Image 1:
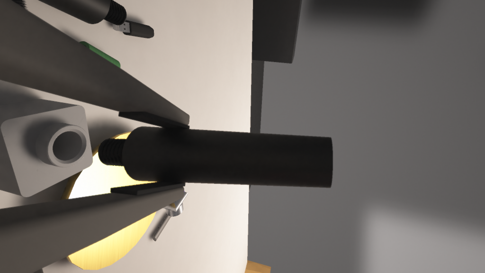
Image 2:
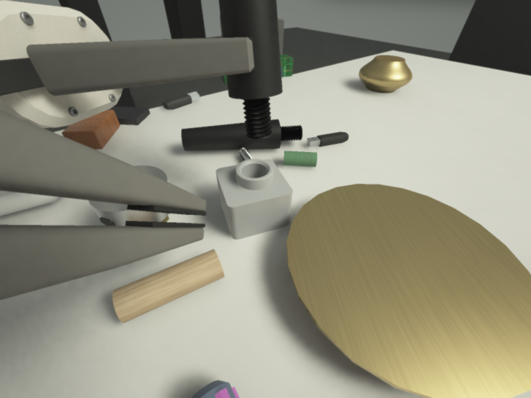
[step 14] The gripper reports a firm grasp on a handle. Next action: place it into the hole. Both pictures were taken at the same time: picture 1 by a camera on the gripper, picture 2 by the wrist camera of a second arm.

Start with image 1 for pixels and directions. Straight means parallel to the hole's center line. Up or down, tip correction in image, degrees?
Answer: Up 7°

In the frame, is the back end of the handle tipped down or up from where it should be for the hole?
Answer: up

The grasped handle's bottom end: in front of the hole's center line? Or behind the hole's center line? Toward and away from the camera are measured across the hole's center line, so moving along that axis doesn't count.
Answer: Behind

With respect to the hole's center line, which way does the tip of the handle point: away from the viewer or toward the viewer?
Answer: Away

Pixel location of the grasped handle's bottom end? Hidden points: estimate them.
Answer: (109, 151)

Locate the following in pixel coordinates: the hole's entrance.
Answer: (70, 146)

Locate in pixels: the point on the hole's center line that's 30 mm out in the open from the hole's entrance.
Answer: (113, 155)

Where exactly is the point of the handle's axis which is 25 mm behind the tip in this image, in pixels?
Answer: (145, 153)

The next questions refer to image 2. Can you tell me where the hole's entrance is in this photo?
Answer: (254, 168)

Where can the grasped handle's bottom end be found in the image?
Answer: (259, 135)

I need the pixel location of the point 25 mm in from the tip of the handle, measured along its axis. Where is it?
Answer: (255, 91)

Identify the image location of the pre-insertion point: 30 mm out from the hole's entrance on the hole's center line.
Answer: (253, 126)

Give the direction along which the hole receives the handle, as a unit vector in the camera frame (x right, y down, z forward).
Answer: [-0.01, 0.74, 0.67]

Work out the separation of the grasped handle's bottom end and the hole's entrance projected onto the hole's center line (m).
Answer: 0.024 m

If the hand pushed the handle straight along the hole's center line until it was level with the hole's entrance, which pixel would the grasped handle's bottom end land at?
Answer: (259, 168)

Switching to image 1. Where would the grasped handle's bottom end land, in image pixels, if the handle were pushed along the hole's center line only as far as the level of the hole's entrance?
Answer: (76, 144)
